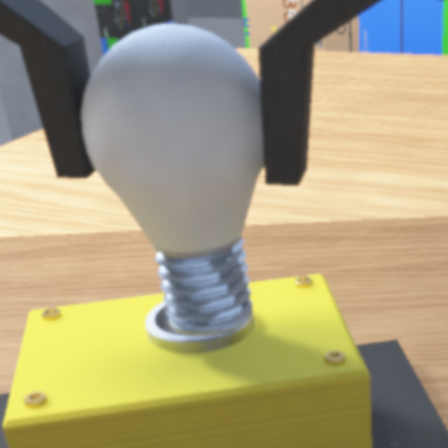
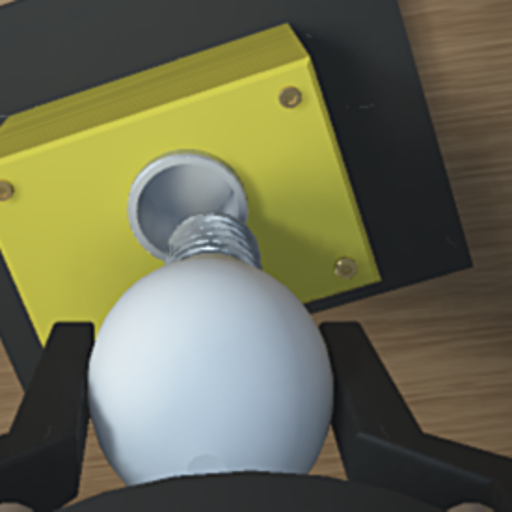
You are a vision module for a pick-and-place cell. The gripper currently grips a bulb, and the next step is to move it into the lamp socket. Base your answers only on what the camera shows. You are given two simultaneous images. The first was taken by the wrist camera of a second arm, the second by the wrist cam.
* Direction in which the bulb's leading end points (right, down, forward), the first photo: [0.08, 0.84, 0.54]
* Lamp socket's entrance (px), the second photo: (187, 212)
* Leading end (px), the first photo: (211, 317)
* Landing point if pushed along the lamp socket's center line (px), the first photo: (213, 330)
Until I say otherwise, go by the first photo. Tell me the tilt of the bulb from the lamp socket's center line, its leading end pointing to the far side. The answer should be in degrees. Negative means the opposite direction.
-1
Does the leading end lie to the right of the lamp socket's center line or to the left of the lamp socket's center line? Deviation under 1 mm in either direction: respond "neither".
Right
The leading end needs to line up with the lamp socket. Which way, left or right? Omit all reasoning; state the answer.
Left
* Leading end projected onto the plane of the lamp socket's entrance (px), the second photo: (212, 245)
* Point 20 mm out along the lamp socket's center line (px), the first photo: (185, 220)
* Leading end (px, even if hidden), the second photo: (213, 253)
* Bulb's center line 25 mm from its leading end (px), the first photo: (189, 192)
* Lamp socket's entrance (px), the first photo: (199, 314)
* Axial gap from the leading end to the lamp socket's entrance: 2.8 mm
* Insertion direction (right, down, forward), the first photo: [0.05, 0.83, 0.55]
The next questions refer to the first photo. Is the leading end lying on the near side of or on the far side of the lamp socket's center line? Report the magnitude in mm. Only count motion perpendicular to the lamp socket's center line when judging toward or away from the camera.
7.7 mm to the near side
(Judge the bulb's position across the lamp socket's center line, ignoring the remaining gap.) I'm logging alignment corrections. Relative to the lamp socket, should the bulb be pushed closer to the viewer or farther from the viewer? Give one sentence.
It should be pushed farther from the viewer.
